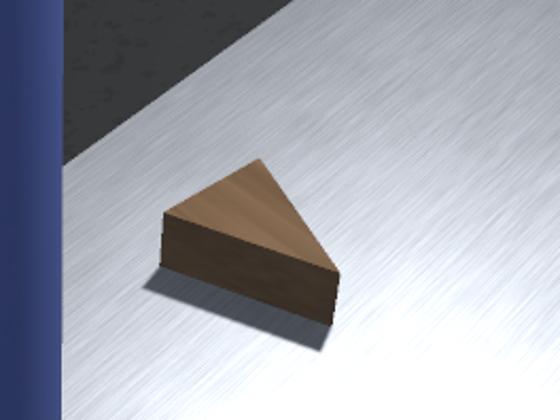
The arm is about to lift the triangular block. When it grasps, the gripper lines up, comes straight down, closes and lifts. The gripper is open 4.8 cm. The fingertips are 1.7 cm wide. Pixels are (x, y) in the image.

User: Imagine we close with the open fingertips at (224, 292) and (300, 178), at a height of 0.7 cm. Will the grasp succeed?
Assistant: Yes.
